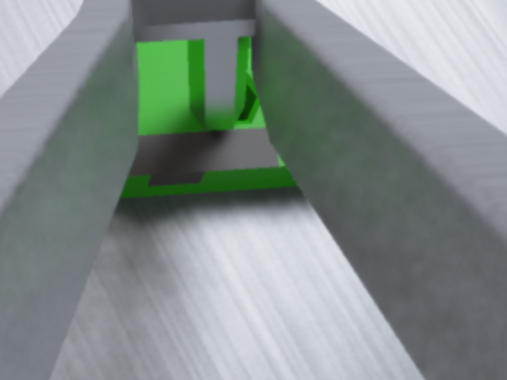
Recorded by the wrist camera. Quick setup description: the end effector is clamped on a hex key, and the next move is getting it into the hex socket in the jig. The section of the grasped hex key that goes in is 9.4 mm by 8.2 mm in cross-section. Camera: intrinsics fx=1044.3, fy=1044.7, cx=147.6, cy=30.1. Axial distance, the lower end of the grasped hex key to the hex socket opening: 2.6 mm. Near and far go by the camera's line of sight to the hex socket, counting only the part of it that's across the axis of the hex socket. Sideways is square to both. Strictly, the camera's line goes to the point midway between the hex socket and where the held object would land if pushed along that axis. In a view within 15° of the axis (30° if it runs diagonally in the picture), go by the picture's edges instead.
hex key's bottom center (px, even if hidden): (217, 109)
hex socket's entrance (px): (230, 96)
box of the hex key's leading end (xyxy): [194, 90, 239, 128]
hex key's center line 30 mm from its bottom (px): (218, 22)
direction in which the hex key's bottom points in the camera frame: [0.05, 0.49, 0.87]
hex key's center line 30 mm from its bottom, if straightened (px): (245, 34)
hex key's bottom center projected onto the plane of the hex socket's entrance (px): (215, 114)
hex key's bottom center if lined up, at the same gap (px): (233, 90)

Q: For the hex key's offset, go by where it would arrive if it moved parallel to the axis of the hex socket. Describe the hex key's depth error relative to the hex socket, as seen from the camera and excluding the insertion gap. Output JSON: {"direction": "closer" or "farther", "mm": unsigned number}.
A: {"direction": "closer", "mm": 4.3}

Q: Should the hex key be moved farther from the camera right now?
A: Yes

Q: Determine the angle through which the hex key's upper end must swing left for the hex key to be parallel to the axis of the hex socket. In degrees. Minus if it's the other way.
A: -8.1

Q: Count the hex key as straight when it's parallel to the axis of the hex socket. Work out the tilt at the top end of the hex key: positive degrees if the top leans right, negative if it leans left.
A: -8.1°

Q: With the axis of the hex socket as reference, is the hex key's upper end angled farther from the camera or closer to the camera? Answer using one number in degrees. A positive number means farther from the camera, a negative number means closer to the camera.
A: 1.0

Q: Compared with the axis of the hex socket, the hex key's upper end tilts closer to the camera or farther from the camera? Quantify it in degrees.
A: farther, 1.0°

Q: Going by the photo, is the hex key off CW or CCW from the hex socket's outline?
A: It's off 2.8° CW.

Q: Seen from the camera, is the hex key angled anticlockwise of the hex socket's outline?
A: No
